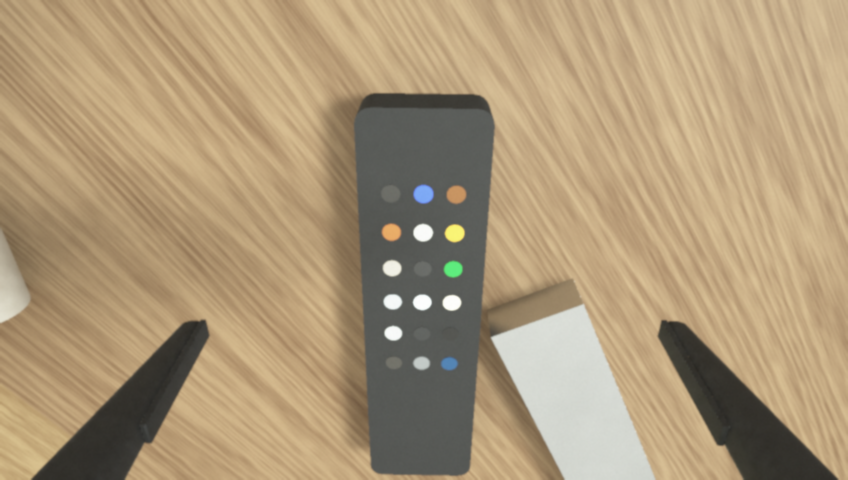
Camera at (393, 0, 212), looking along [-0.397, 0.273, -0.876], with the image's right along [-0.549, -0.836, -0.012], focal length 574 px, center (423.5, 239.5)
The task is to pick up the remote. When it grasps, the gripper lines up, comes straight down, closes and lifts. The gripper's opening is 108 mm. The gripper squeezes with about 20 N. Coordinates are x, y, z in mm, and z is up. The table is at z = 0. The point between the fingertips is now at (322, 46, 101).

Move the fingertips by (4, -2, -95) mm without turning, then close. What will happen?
It's held firmly, and lifts cleanly.

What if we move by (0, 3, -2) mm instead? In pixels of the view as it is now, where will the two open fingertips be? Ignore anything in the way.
(203, 326) and (644, 326)

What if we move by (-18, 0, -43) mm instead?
(293, 283) and (634, 283)

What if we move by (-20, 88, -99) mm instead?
(169, 306) and (410, 306)

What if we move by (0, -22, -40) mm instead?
(311, 208) and (683, 207)

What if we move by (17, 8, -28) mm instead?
(179, 235) and (572, 234)

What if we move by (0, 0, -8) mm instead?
(218, 308) and (648, 308)

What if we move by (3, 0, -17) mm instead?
(222, 281) and (630, 281)
